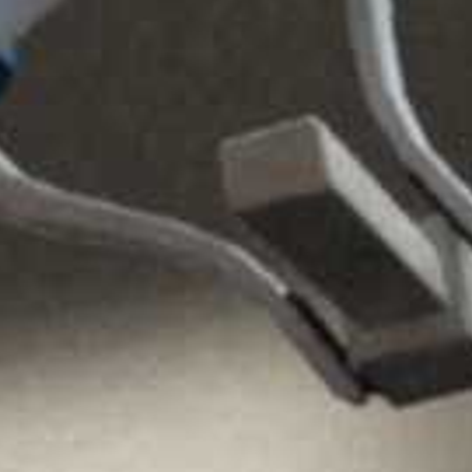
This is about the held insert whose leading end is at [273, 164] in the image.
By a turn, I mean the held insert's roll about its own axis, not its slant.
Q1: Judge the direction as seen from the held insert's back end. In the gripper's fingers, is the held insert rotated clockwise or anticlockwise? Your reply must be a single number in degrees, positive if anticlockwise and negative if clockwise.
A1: +28
